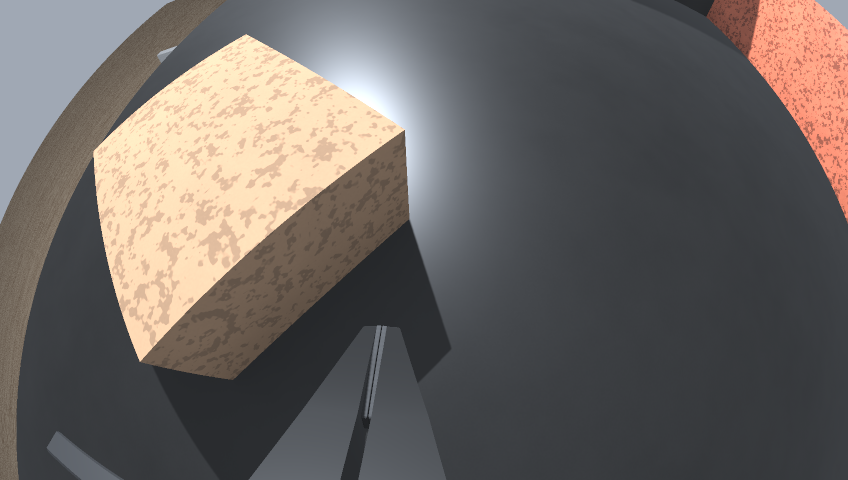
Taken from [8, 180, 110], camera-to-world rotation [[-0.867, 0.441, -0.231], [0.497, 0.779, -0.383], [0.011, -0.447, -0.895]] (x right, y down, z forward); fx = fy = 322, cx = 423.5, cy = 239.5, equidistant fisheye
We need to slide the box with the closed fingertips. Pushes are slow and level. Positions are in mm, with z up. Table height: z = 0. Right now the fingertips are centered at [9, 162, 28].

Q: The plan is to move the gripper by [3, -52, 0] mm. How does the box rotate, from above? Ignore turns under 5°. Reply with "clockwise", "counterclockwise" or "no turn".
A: counterclockwise
